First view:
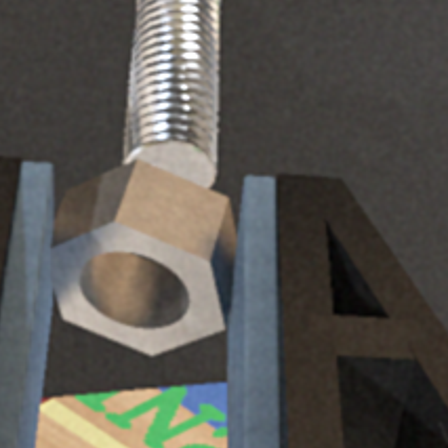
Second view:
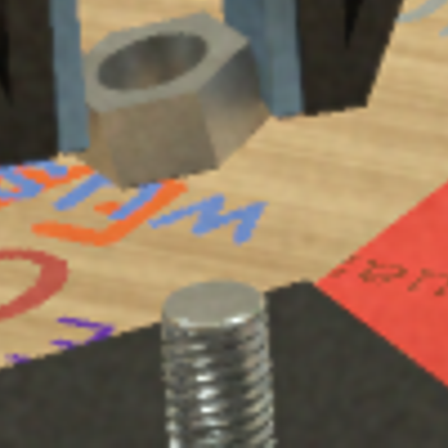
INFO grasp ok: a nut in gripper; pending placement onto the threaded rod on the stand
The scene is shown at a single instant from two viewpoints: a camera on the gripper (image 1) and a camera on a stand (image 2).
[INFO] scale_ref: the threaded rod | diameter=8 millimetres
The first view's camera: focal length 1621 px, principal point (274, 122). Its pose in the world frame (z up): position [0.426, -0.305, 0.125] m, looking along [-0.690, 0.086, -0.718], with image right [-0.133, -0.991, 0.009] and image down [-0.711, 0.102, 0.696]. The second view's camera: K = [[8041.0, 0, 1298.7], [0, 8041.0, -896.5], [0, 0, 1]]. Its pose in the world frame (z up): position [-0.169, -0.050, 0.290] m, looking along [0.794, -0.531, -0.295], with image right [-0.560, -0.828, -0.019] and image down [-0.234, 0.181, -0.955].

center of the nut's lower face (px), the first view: (156, 225)
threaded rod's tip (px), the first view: (169, 174)
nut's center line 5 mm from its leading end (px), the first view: (140, 273)
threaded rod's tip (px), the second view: (213, 301)
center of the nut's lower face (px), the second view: (175, 140)
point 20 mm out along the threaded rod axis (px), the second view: (197, 53)
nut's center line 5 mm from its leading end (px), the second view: (158, 82)
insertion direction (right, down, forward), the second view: [0.02, 0.96, 0.30]
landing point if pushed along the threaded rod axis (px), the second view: (184, 273)
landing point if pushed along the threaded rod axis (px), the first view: (162, 127)

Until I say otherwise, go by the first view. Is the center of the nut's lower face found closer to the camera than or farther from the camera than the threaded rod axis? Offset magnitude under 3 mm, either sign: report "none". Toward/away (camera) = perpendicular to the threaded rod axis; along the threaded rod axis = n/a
closer

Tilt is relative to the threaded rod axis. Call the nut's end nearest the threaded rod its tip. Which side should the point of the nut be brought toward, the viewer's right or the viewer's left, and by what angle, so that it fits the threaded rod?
The viewer's left, 12°

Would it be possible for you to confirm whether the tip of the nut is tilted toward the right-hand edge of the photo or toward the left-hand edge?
It is tilted toward the right-hand edge.

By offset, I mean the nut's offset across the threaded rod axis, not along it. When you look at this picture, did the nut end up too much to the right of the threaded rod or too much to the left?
left
